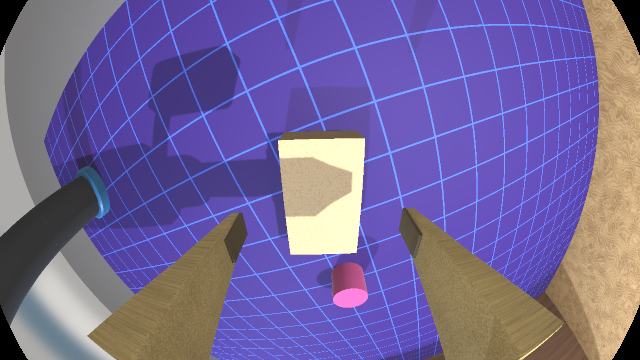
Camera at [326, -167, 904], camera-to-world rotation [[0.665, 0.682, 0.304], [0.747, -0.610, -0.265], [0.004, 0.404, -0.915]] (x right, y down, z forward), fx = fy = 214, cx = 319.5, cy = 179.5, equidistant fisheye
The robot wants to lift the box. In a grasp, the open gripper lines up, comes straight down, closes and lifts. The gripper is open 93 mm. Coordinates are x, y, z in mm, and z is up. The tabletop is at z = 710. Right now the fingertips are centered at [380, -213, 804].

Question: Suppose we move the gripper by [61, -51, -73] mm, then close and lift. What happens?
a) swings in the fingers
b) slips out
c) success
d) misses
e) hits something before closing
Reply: c

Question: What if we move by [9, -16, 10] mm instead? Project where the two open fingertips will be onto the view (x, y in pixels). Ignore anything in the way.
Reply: [237, 255] and [390, 253]

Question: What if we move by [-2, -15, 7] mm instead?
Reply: [225, 239] and [381, 238]
